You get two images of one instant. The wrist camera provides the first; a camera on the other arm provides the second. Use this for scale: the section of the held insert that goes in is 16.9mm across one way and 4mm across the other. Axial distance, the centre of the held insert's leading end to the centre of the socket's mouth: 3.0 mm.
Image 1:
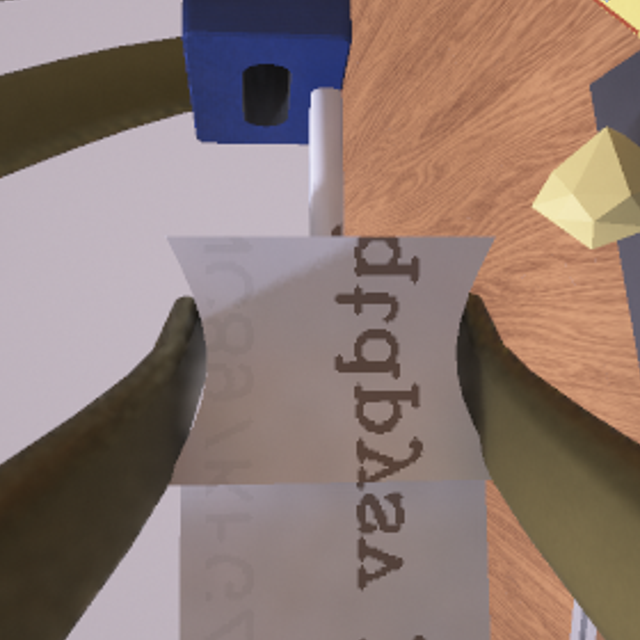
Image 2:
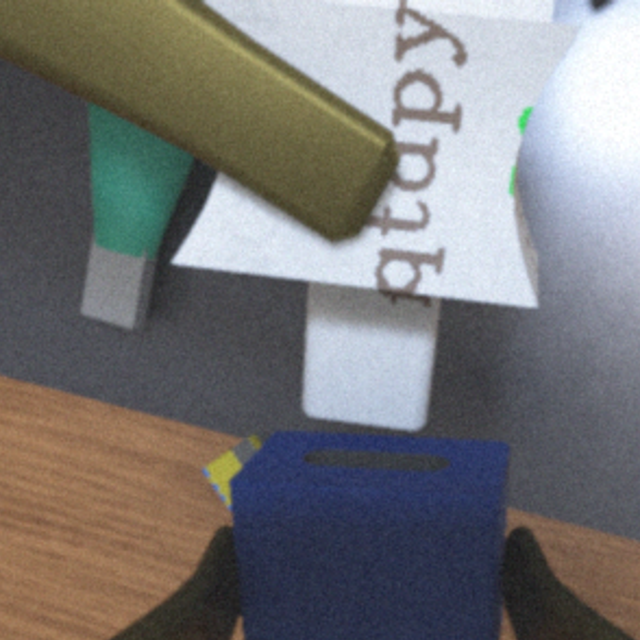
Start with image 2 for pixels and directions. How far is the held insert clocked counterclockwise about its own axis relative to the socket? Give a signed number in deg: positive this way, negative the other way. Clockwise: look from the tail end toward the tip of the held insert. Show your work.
Across its tip, its midline runs from (306,411) to (421,426)
Matched to the socket, that would run from (307,410) to (421,427)
So it's rolled about 2° counterclockwise
Answer: +2
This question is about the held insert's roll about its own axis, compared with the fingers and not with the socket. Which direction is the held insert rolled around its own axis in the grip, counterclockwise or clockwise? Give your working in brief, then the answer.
Across its tip, its midline runs from (306,411) to (421,426)
Square in the fingers, that would run from (306,411) to (421,425)
So it's rolled about 2° clockwise
Answer: clockwise
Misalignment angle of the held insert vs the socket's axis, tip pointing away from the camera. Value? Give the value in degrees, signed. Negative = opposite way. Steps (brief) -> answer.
If it were straight, the held insert would be seen about 72° from end-on
It's seen about 71° from end-on
Its tail end leans 72 - 71 = 1° toward the camera, so its tip points away from the camera
Answer: +1
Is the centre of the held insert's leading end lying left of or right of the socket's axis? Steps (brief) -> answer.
Tip at (363,418), socket at (375,460)
Gap along the axis ≈ 3.0 mm
Pushed straight in, it lands at (364,439)
Its miss has a component of 10.8 px left
Scale that way ≈ 7.55 px/mm
Offset = 10.8 / 7.55 = 1.4 mm
Answer: left
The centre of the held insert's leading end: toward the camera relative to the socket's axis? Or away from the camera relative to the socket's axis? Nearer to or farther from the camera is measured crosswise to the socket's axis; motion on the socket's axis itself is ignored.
away
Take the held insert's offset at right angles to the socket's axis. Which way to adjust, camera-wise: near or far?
Near.
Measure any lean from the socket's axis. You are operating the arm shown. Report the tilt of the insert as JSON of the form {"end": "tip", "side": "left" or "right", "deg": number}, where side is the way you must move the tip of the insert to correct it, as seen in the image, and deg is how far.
{"end": "tip", "side": "right", "deg": 6}
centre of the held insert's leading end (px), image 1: (324,108)
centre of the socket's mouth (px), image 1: (266,97)
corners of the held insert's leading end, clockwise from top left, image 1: (311,88), (342,88), (336,127), (309,127)
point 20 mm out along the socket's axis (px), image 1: (267,239)
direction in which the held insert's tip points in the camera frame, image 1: [-0.02, -0.99, 0.13]
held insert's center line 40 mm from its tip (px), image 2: (390,92)
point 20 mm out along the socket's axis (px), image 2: (372,302)
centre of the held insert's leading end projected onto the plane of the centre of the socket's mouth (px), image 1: (324,88)
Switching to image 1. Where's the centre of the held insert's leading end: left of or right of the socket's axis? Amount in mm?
right, 7.8 mm
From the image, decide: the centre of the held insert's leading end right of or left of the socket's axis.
right
